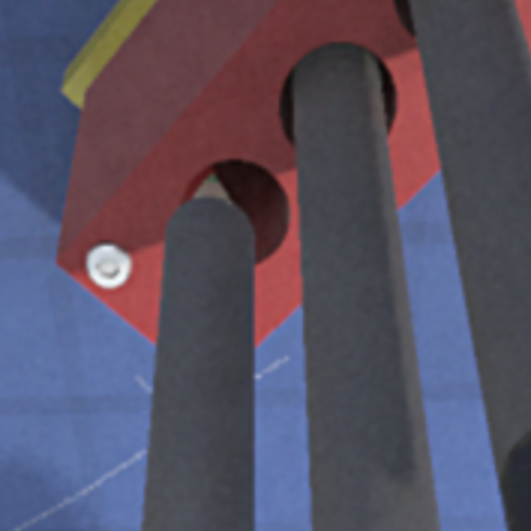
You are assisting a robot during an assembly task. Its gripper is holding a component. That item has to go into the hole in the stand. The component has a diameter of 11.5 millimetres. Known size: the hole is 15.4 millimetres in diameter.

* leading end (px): [212, 180]
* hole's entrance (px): [235, 216]
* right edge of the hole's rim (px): [290, 218]
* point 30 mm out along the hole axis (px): [233, 336]

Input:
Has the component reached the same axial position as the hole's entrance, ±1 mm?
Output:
yes
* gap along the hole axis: 0 mm
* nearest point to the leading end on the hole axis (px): [235, 216]
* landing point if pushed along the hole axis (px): [212, 179]
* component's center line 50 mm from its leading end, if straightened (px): [203, 395]

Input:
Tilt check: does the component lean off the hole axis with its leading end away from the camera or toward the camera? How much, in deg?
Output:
0 degrees

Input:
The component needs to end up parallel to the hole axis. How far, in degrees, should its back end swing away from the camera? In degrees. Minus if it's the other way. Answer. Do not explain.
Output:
0

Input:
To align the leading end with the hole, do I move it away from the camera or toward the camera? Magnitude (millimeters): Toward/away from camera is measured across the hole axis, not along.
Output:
away, 5 mm

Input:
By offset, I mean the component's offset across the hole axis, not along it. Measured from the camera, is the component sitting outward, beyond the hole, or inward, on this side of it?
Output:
Inward

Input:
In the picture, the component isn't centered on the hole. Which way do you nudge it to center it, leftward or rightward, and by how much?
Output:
Rightward, 3 mm

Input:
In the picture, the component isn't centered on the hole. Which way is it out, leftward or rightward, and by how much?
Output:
Leftward, 3 mm
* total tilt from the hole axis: 0 degrees
